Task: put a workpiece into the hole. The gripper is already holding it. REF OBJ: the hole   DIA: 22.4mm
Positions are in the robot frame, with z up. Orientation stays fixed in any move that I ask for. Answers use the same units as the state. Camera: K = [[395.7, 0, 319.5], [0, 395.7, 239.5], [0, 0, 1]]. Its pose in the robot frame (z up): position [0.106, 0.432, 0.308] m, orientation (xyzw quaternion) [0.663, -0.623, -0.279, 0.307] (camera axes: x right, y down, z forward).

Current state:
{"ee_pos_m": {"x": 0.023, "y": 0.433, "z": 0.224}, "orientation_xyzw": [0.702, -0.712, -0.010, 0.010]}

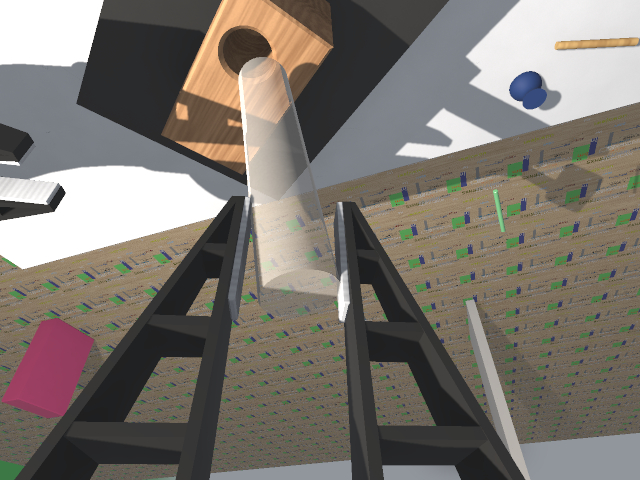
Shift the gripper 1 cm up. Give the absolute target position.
{"x": 0.023, "y": 0.433, "z": 0.234}

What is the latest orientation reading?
[0.702, -0.712, -0.010, 0.010]

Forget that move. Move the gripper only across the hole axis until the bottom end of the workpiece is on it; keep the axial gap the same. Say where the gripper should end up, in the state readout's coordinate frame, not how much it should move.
{"x": 0.026, "y": 0.441, "z": 0.224}
